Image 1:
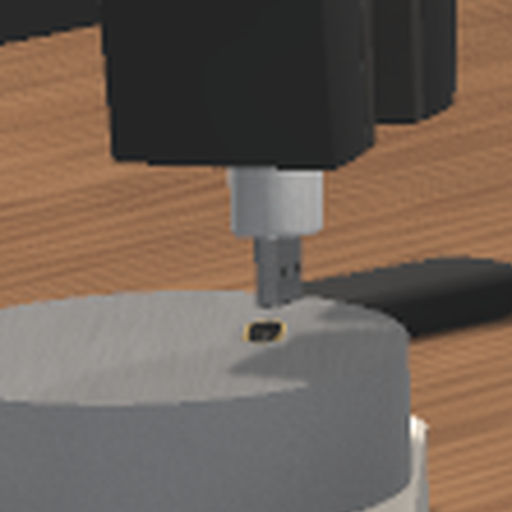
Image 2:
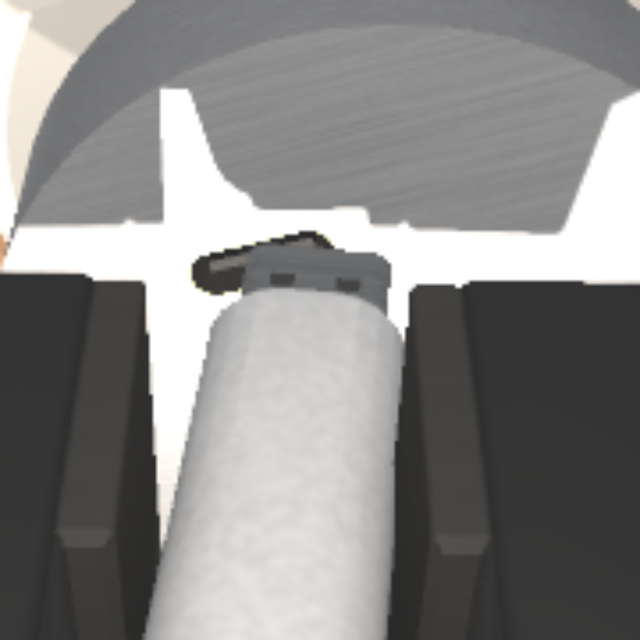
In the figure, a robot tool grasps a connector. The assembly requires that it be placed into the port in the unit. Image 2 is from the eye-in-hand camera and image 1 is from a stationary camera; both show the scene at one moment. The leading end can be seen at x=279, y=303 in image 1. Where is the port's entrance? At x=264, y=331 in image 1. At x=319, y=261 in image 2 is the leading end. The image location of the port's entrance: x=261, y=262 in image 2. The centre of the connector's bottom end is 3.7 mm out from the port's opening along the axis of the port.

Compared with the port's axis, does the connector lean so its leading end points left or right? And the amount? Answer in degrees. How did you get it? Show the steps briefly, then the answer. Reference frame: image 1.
Leading end at x=279, y=303
10 mm back along its center line: x=276, y=202
If it were straight, that would be at x=275, y=203
The difference has a component of 0.9 px right
At about 10.14 px/mm, that's 0.9 / 10.14 = 0.1 mm
Its rear end leans asin(0.1 / 10) = 1° that way, so its leading end points left
Final answer: Left, 1 deg
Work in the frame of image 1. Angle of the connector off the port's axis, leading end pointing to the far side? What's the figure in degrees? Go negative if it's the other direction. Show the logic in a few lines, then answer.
If it were straight, the connector would be seen about 78° from end-on
It's seen about 84° from end-on
Its rear end leans 84 - 78 = 6° to the far side, so its leading end points to the near side
Final answer: -6
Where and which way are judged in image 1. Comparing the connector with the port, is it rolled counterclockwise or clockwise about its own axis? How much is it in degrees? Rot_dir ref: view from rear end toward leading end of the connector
Clockwise, 18 deg
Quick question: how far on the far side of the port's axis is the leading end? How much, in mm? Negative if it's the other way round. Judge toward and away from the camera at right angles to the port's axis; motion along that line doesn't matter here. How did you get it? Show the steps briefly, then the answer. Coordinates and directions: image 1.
Image 1: leading end at x=279, y=303, port at x=264, y=331
Image 2: leading end at x=319, y=261, port at x=261, y=262
Let g be the gap along the axis, d the offset away from image 1's camera, and s the offset to the right in image 1
s ≈ 1.6 mm
In image 1 it looks 2.7 mm out along the axis: 0.98 g + 0.22 d = 2.7
In image 2 it looks 3.3 mm across the axis (right is positive): -0.92 d - 0.38 s = 3.3
Solving: g = 3.7 mm, d = -4.2 mm
Final answer: -4.2
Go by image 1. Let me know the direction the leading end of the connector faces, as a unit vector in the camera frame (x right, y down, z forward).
[0.03, 0.98, 0.21]
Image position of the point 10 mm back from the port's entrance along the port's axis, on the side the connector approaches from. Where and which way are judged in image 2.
x=258, y=373
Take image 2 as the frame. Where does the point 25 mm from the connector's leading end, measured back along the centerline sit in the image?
x=270, y=609
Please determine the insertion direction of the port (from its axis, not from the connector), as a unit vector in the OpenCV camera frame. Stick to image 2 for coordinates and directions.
[0.03, -0.66, 0.75]
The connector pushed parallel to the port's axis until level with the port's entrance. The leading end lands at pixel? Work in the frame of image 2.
x=319, y=223
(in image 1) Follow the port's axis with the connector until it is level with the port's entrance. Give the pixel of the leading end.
x=280, y=340
